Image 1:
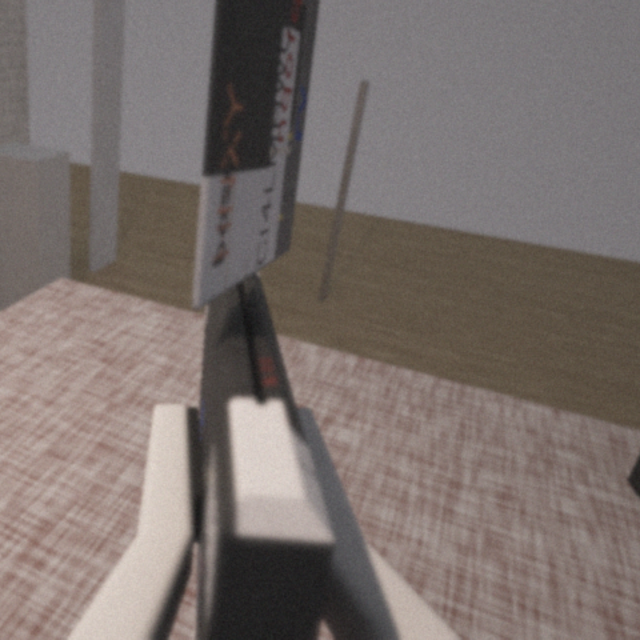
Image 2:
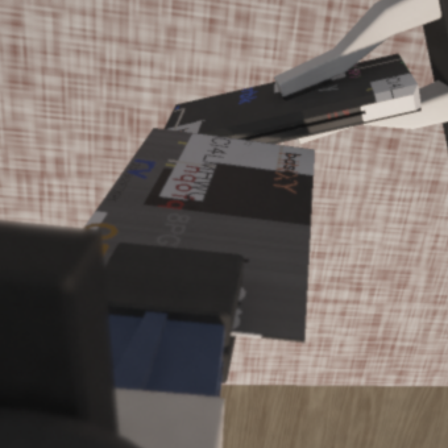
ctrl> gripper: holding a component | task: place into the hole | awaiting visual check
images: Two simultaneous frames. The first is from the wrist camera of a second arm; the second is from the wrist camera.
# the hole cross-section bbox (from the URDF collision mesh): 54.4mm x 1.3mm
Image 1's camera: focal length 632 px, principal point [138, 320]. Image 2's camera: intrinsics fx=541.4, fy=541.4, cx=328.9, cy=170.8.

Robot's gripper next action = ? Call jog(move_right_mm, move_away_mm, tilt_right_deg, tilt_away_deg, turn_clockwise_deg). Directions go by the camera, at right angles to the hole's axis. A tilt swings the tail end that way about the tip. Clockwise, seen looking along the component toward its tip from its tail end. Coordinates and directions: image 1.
jog(0.1, -17.4, -1, -4, -21)
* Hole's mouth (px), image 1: [247, 319]
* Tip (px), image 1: [250, 274]
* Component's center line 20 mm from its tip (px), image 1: [263, 157]
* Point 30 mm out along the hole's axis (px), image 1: [266, 111]
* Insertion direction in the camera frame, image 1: [-0.02, 0.93, 0.36]
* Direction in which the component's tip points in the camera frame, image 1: [-0.05, 0.95, 0.30]
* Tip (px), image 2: [235, 139]
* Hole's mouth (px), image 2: [286, 129]
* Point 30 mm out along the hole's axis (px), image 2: [286, 172]
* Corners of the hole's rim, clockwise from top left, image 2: [211, 145], [361, 111], [362, 114], [212, 148]
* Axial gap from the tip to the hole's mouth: 1.9 mm
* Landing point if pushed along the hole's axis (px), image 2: [235, 137]
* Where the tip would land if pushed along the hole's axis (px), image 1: [249, 285]
